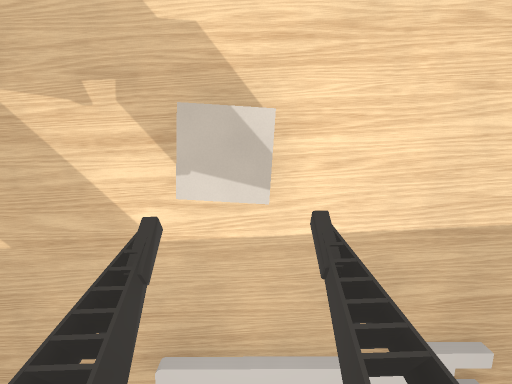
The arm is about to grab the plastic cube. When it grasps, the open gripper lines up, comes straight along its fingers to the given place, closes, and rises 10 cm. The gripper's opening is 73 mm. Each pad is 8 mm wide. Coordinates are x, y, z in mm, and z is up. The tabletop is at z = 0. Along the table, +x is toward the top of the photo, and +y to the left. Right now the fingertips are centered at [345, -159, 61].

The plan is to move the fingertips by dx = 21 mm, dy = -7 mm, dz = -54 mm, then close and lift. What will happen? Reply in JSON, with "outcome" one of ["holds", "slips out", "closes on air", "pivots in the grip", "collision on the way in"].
{"outcome": "collision on the way in"}
